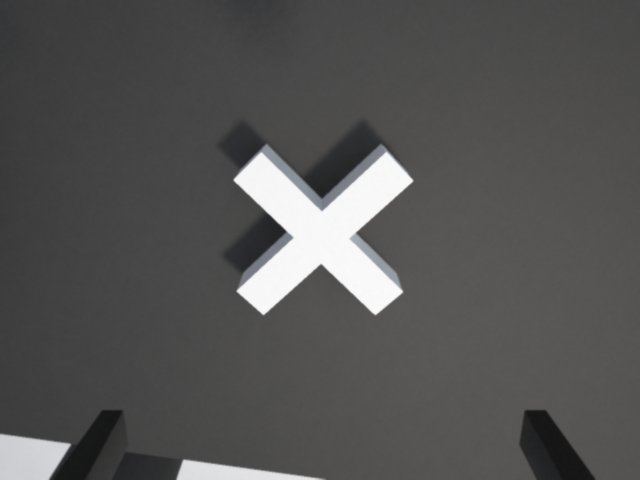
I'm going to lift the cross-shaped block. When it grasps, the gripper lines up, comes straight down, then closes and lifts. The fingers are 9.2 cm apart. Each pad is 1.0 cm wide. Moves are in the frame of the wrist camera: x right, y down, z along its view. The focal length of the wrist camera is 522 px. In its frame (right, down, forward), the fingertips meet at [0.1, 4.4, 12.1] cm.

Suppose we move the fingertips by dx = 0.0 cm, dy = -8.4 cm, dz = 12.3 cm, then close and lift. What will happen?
It slips out as the fingers close.

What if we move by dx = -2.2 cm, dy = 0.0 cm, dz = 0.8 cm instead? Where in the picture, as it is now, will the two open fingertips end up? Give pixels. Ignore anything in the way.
[48, 416] and [418, 416]
